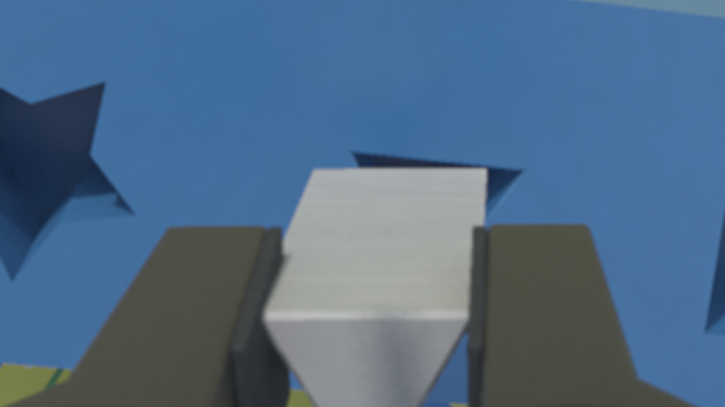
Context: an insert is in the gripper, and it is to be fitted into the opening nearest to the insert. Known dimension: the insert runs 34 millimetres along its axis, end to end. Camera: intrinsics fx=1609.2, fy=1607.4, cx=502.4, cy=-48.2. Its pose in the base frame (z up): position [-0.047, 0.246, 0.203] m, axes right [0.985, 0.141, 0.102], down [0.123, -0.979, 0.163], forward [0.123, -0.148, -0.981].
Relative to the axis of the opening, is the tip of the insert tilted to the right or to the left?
right
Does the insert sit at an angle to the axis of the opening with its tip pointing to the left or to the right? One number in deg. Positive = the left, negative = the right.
-6
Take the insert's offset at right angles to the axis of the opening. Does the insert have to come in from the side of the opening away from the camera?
No
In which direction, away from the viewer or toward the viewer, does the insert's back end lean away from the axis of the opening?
toward
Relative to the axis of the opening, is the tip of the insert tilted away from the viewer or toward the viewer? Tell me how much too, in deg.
away, 2°
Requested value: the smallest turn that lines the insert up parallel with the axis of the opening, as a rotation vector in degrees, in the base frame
[0, 6, 0]
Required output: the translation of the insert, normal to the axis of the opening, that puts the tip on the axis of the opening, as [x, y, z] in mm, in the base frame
[3.9, -3.5, 0.0]
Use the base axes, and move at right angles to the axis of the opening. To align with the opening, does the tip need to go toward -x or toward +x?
+x
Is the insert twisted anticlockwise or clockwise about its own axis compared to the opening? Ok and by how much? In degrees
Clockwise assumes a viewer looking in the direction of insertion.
anticlockwise, 9°
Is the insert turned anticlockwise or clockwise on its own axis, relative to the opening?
anticlockwise
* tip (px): x=401, y=215
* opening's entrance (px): x=431, y=210
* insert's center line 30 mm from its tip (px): x=372, y=351
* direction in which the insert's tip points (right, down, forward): [0.00, -0.15, 0.99]
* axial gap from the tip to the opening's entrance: 13 mm
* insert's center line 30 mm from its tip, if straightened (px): x=419, y=356
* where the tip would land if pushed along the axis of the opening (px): x=396, y=171
